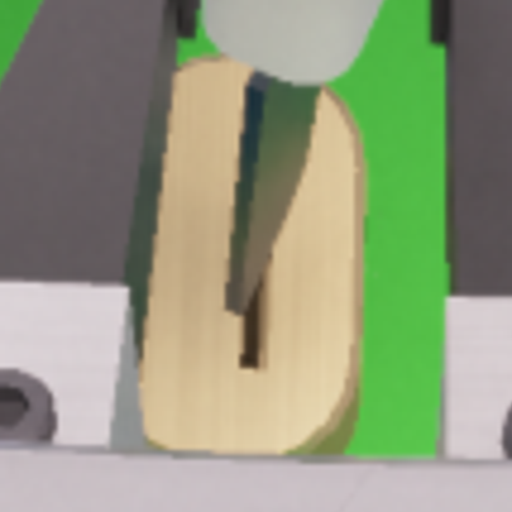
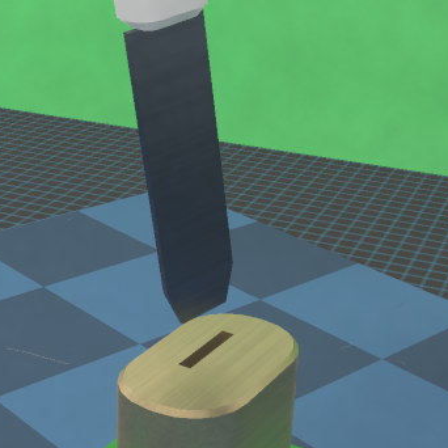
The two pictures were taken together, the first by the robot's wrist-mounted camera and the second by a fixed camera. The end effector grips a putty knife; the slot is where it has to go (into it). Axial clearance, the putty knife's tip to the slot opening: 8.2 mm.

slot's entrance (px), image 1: (257, 283)
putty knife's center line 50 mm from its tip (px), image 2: (170, 71)
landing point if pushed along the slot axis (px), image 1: (265, 278)
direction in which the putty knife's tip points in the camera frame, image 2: [0.13, 0.88, 0.46]
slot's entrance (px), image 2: (206, 348)
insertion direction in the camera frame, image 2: [-0.03, 0.92, 0.38]
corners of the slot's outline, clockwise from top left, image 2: (178, 364), (222, 330), (234, 334), (190, 368)
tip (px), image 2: (203, 312)
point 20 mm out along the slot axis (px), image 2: (211, 257)

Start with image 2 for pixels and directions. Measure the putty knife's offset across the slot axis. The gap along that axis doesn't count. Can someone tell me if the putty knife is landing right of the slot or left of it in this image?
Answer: It's landing left of it.

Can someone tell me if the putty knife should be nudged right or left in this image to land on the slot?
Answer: It should be nudged right.
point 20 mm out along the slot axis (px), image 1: (246, 248)
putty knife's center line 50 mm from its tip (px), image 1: (293, 47)
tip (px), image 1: (261, 264)
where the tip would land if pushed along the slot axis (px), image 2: (201, 348)

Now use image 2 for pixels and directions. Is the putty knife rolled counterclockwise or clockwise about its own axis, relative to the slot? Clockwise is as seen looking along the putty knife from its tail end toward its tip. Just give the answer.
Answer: clockwise

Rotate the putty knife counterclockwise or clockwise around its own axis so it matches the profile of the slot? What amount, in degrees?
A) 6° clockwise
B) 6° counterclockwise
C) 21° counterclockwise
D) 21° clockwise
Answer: C
